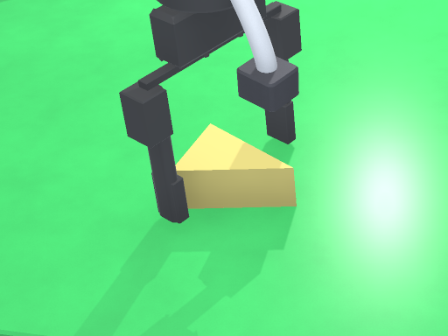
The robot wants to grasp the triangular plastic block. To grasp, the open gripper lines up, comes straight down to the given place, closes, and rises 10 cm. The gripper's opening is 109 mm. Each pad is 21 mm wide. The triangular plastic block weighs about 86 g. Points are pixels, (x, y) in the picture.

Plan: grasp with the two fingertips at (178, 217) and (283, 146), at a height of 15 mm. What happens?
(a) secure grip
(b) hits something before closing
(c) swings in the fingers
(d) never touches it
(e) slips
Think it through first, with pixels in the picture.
Way in: clear.
The fingers overlap it by 21 mm from their tips.
Width at the pads: 46 mm
Once gripped, the pads press on it about 20° from head-on.
Weight: about 86 g
Center of mass: (226, 172), 8 mm horizontally from the middle of where it's gripped
The pads can hold that.
Answer: a
